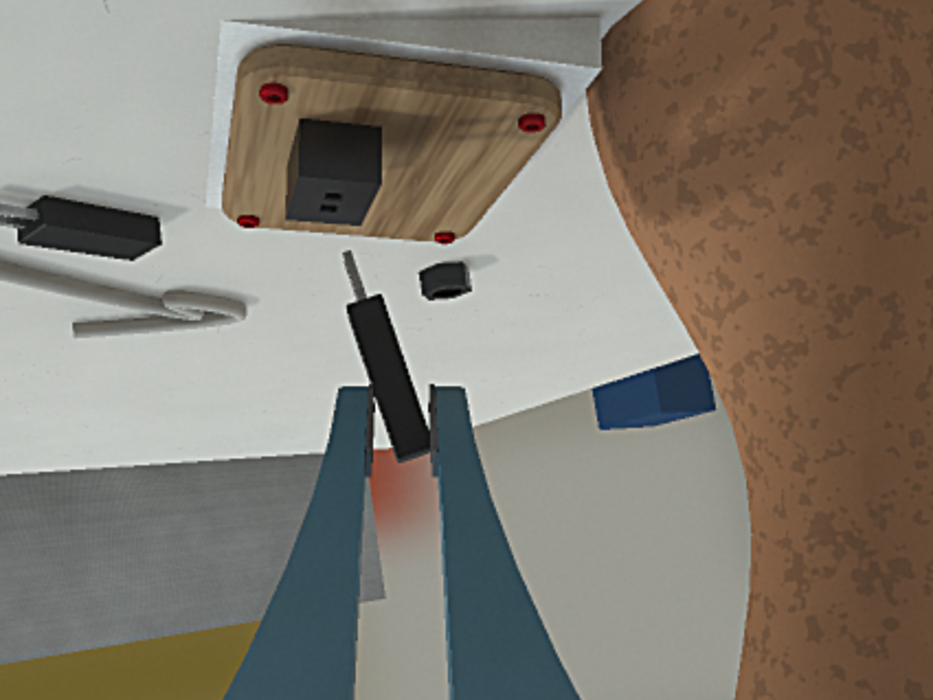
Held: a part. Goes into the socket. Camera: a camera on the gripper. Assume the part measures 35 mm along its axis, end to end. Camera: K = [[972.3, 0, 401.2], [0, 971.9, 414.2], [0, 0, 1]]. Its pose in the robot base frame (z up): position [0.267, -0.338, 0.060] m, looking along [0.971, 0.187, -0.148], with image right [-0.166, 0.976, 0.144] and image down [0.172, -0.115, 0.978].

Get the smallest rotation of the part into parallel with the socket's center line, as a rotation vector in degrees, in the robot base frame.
[19, -1, 0]
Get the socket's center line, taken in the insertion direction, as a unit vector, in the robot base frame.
[0.01, 0.15, -0.99]
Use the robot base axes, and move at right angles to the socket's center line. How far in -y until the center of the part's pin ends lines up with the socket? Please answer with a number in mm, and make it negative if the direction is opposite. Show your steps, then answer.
Move right ≈ -2.7 mm, along [-0.10, 0.98, 0.14]
Move away from the camera ≈ -0.4 mm, along [1.00, 0.10, 0.02]
y: -2.7 × 0.98 + -0.4 × 0.1 = -2.7 mm
Final answer: 2.7
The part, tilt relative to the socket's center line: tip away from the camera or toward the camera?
Toward
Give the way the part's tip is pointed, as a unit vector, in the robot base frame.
[-0.01, -0.19, -0.98]
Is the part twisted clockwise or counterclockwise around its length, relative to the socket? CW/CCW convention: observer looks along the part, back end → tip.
Counterclockwise
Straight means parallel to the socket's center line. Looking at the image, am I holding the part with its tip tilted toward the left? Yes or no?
Yes
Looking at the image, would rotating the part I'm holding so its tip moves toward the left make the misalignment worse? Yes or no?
Yes
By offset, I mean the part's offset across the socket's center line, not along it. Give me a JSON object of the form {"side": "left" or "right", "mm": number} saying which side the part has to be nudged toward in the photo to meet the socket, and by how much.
{"side": "left", "mm": 2.7}
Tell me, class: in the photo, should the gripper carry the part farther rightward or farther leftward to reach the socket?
It should carry it farther leftward.
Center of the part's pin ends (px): (347, 256)
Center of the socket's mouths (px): (331, 202)
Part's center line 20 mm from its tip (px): (385, 369)
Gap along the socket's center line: 9.2 mm
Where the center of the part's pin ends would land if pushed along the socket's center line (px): (347, 204)
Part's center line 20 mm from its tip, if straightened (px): (346, 373)
